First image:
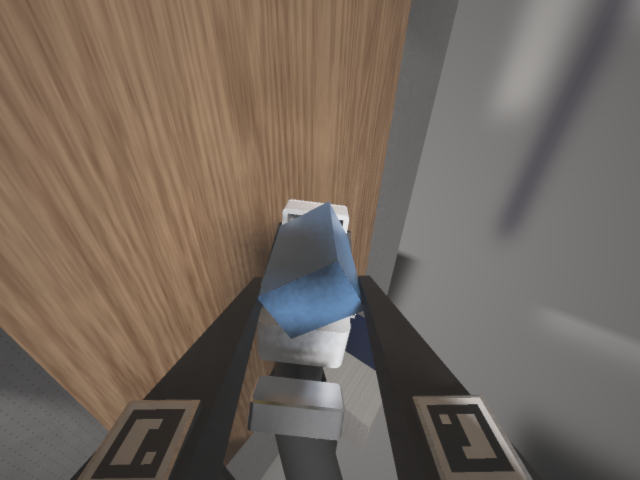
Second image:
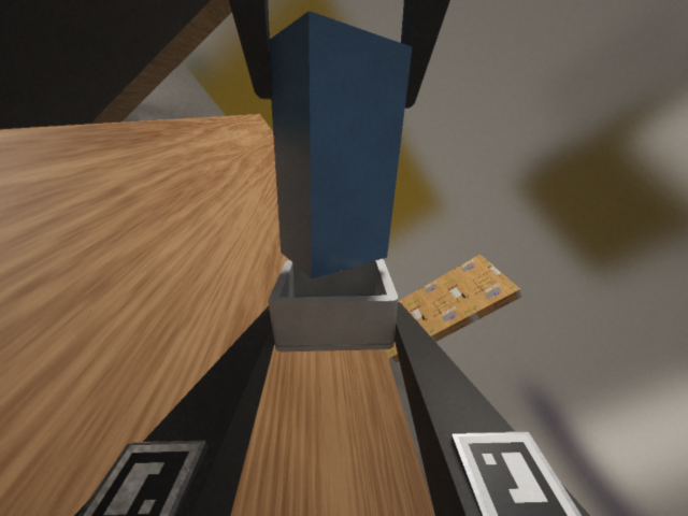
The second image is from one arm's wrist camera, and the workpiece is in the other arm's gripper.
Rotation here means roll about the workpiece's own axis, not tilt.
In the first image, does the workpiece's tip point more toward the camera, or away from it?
away

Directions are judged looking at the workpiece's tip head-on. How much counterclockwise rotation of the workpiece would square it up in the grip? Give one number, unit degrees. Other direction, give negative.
+27
